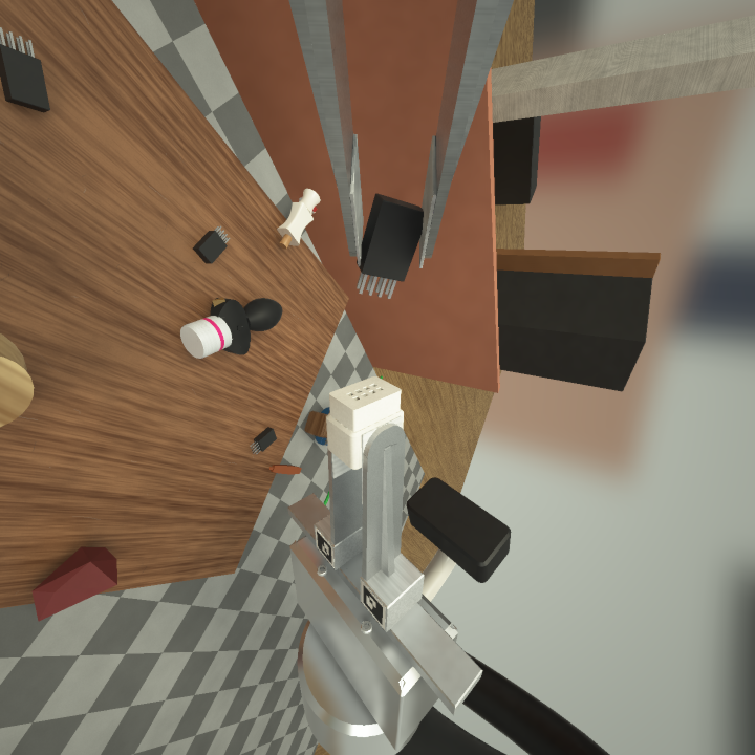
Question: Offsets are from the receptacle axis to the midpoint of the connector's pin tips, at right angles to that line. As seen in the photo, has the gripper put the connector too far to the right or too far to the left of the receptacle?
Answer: It has put it too far to the right.
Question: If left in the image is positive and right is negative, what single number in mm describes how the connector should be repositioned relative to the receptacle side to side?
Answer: +2.5 mm
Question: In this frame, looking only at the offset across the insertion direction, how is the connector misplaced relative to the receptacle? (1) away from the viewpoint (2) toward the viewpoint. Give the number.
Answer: 1
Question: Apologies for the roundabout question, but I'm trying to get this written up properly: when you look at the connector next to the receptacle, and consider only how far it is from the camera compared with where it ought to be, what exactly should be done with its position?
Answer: Move it closer to the camera
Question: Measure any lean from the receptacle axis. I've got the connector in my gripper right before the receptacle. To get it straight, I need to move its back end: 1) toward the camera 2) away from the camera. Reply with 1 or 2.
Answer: 2
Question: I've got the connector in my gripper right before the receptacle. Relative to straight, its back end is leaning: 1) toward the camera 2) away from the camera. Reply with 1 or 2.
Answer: 1
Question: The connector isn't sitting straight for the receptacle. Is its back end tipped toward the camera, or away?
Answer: Toward
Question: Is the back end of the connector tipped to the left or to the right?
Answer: right
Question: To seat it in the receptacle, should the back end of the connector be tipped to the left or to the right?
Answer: left
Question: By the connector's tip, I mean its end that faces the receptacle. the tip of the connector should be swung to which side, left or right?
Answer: right
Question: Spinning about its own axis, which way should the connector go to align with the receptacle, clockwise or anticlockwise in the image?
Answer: It should go anticlockwise.
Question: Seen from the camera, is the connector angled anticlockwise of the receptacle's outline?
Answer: No
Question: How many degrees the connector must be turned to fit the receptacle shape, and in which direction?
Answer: 24° counterclockwise
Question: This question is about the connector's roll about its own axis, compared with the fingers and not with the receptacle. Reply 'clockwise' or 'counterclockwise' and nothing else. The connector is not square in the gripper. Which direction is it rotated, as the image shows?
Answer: counterclockwise
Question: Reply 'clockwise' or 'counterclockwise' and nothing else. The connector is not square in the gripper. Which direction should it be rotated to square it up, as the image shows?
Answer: clockwise
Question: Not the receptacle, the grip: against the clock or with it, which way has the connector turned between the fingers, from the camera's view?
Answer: against
